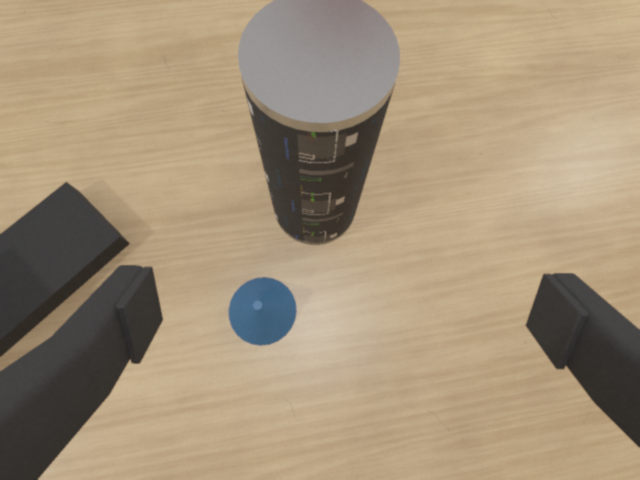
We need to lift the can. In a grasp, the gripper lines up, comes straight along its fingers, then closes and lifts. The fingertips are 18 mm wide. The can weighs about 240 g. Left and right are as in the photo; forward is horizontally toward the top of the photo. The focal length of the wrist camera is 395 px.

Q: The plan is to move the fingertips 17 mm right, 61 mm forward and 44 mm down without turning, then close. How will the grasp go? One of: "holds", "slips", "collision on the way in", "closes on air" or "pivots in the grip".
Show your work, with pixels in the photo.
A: Open fingertips: (253, 170) and (495, 175)
Their height above the table: 85 mm
Way in: clear.
The fingers overlap it by 21 mm from their tips.
They meet a corner or a slope.
That's too steep for friction to hold.
Answer: slips

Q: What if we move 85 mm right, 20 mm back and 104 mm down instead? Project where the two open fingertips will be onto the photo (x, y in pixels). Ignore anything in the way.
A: (392, 366) and (592, 368)

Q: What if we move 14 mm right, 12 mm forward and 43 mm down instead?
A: (239, 282) and (505, 287)
